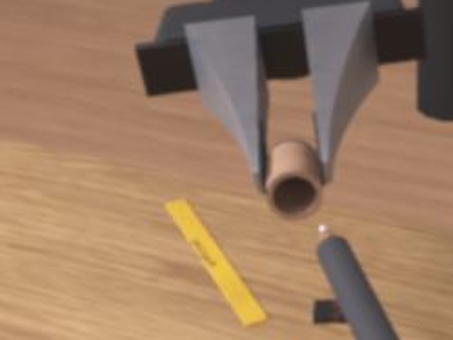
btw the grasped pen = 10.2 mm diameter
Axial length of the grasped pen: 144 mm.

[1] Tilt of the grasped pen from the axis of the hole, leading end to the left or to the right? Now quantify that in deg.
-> Left, 10 degrees

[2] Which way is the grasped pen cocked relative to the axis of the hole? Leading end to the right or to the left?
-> Left

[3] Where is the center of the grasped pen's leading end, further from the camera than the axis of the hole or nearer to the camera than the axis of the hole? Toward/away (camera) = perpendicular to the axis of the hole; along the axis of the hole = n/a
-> Further

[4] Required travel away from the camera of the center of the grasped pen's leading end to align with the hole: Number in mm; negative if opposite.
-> -3.2

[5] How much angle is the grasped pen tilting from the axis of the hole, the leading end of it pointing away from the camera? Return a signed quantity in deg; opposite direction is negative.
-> +1

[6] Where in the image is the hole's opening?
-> (294, 196)

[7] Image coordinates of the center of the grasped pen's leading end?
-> (321, 227)

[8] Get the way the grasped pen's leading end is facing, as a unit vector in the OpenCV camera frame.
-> [-0.34, -0.44, 0.83]

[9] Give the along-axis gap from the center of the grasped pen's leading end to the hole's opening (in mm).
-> 15.6 mm

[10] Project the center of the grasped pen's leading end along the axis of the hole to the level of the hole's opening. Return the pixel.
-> (319, 203)

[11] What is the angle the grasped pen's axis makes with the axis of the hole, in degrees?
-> 10 degrees
